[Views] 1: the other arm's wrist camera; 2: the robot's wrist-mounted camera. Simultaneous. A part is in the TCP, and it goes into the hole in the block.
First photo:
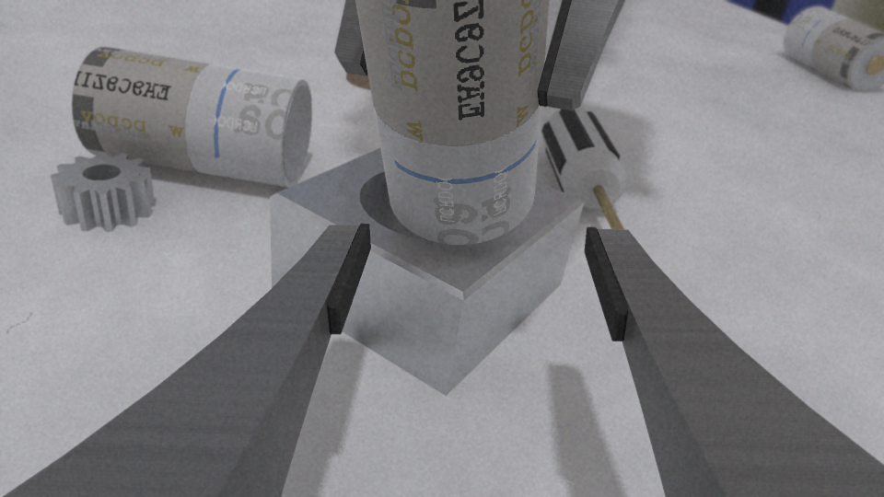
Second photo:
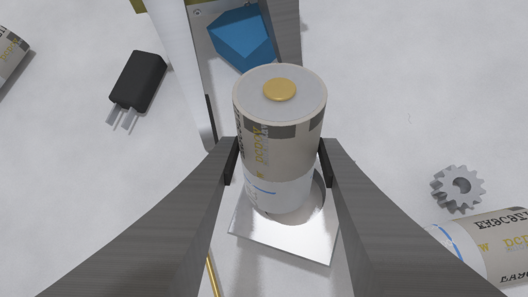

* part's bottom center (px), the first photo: (461, 190)
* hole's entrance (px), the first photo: (433, 200)
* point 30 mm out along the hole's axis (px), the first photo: (450, 78)
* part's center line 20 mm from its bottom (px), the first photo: (458, 120)
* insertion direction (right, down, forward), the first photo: [-0.13, 0.82, 0.55]
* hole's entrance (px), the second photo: (291, 191)
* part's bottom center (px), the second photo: (277, 184)
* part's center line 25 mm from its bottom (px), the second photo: (278, 154)
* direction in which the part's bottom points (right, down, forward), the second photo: [0.03, 0.63, 0.78]
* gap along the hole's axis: 6.0 mm
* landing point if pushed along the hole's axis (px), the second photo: (278, 186)
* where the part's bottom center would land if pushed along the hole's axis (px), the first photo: (457, 213)
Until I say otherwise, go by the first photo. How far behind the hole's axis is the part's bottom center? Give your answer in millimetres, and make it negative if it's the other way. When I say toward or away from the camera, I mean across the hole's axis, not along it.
-4.0
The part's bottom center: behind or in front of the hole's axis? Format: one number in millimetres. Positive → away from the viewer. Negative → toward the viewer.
-4.0
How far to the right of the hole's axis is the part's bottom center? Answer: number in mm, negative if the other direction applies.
6.0
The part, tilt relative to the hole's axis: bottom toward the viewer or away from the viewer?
away
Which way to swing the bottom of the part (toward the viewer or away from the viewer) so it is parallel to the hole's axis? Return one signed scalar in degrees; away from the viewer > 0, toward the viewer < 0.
-18
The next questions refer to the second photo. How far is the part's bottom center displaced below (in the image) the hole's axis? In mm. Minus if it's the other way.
-2.5
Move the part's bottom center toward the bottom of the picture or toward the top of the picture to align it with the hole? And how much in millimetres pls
down, 2.5 mm
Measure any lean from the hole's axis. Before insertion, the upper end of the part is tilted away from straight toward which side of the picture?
Right
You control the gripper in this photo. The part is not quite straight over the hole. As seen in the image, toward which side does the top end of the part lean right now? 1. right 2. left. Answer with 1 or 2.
1
